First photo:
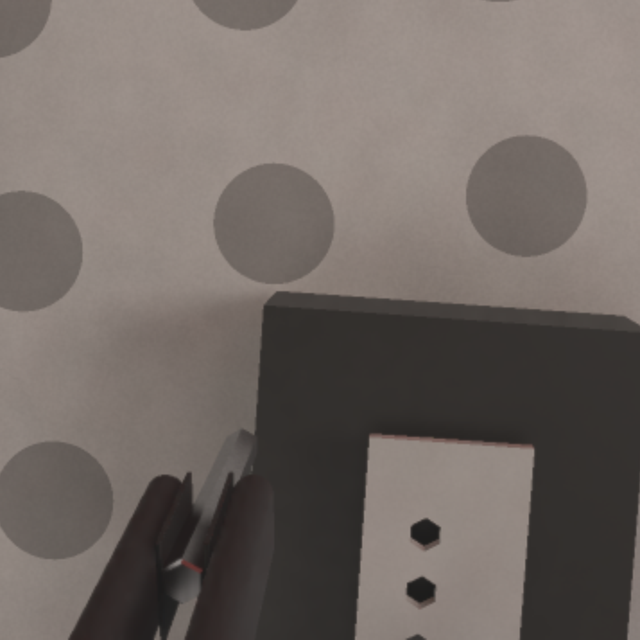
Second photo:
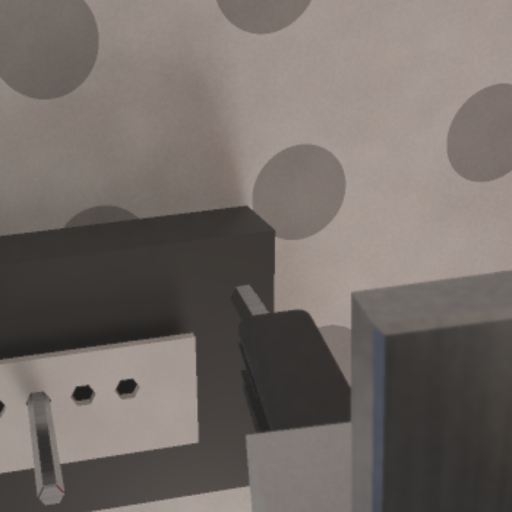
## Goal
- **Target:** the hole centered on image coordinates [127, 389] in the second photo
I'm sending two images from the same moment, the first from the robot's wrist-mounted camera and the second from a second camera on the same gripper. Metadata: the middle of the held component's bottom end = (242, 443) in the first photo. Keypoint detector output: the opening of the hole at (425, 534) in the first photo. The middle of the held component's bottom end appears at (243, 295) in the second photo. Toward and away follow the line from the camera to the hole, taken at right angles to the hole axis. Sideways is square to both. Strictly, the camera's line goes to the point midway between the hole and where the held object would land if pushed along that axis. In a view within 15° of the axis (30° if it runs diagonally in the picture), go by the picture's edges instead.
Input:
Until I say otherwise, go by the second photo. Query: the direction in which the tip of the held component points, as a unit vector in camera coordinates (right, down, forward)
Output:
[-0.08, -0.44, 0.89]

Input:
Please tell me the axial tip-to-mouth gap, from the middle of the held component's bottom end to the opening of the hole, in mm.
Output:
23.6 mm

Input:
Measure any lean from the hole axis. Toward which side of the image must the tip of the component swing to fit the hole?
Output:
Left

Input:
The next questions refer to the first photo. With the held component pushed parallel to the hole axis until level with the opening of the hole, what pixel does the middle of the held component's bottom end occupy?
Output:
(262, 406)

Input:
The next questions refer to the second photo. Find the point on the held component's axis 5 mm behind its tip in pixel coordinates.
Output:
(249, 306)

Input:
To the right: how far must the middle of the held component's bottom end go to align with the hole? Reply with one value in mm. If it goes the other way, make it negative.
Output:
-31.8

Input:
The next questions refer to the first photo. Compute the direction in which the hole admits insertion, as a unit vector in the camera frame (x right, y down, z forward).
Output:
[0.00, -0.04, 1.00]

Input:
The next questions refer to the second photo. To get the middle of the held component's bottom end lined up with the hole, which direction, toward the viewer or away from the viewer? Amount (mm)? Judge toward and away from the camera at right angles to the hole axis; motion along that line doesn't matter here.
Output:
Away, 20.8 mm

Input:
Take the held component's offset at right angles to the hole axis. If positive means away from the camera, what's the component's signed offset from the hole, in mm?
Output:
-20.8 mm

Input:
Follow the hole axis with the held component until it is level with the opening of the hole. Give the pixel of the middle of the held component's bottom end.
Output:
(211, 256)

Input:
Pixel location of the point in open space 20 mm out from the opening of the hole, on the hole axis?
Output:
(143, 433)

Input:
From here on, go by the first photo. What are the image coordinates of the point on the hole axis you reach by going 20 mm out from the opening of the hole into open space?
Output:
(430, 582)

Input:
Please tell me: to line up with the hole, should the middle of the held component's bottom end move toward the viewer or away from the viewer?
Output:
Away
